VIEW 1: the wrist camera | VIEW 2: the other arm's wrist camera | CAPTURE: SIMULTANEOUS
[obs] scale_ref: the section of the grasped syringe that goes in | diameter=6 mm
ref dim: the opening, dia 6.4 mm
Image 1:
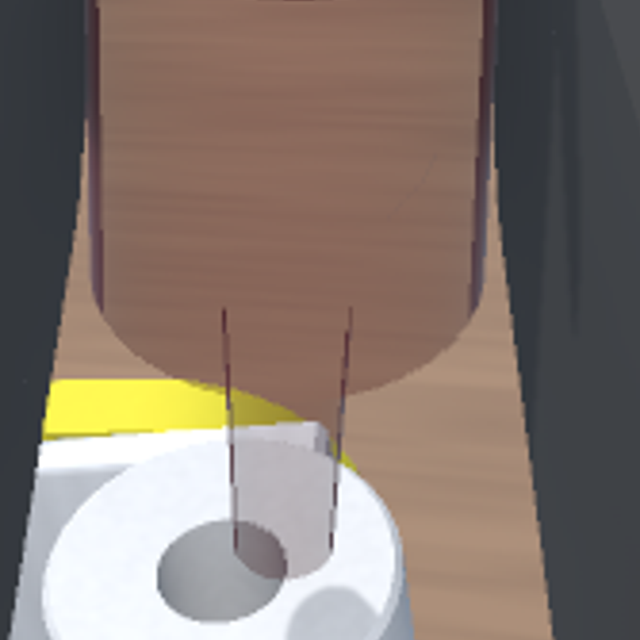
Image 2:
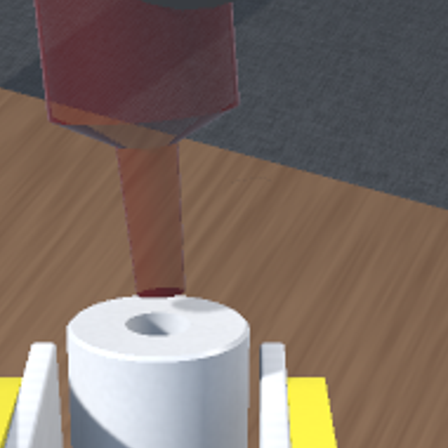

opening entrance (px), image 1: (221, 570)
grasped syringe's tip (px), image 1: (283, 543)
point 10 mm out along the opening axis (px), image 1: (197, 430)
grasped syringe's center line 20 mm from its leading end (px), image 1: (288, 222)
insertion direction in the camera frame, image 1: [0.08, 0.80, 0.60]
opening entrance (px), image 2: (158, 324)
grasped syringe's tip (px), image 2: (161, 292)
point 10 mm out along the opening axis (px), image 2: (157, 223)
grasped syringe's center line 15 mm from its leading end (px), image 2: (146, 137)
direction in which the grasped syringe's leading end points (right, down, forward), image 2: [0.08, 0.94, 0.34]
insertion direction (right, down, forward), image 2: [-0.01, 0.90, 0.44]
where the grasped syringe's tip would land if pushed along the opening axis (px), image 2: (161, 312)
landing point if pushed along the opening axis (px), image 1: (288, 571)
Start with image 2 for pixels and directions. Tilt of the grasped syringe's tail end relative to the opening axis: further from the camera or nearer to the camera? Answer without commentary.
further
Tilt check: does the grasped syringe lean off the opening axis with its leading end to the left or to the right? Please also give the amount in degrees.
right, 4.8°
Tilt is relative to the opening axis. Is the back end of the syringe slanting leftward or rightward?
It slants leftward.
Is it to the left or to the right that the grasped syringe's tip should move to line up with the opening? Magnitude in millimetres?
left, 0.3 mm
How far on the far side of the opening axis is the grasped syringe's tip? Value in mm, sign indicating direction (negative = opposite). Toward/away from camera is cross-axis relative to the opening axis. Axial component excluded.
3.2
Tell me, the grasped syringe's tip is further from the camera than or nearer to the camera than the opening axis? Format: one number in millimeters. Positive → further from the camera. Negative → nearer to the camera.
3.2
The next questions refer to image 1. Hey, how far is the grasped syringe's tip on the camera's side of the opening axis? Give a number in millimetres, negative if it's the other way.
0.8
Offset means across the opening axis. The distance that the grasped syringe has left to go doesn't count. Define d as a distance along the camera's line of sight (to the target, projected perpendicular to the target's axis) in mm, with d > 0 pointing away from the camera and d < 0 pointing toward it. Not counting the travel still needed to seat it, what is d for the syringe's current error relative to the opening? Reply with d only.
-0.8
